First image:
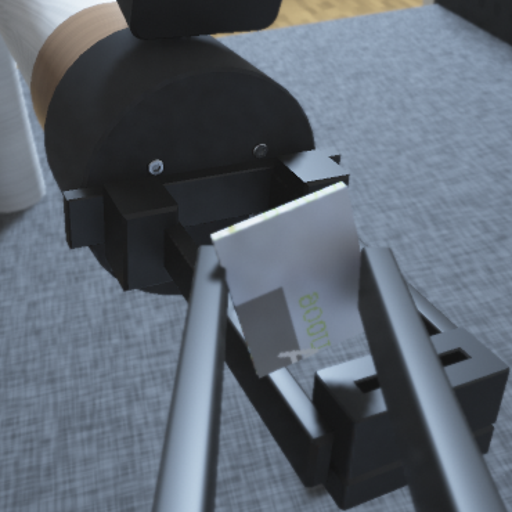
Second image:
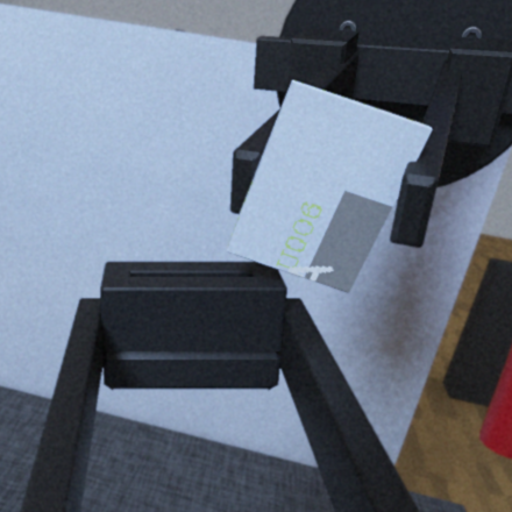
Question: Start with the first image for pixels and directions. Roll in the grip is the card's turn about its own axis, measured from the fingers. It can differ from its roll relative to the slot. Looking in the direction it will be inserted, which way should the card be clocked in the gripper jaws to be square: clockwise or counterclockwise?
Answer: Clockwise

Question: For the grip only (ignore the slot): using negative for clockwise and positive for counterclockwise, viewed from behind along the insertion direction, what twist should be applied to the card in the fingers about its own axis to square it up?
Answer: -20°

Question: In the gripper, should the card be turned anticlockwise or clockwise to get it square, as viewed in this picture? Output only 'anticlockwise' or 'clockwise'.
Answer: clockwise

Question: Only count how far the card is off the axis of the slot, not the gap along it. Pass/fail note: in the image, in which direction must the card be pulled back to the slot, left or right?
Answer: Right

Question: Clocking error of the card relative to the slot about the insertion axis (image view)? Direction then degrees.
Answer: CW 7 deg

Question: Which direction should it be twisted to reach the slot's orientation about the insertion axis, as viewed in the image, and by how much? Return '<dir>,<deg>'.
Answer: counterclockwise,7

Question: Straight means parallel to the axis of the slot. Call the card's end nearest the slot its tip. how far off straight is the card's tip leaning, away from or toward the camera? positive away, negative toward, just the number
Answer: +9°

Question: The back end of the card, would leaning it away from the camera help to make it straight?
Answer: Yes

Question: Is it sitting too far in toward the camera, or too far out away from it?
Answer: Too far in toward the camera

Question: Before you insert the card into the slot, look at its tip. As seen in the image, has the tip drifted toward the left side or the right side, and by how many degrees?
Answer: The right side, 15 degrees

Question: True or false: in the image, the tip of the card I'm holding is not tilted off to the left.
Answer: True

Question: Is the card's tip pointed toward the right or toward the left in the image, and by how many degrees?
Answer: Toward the right, 15°
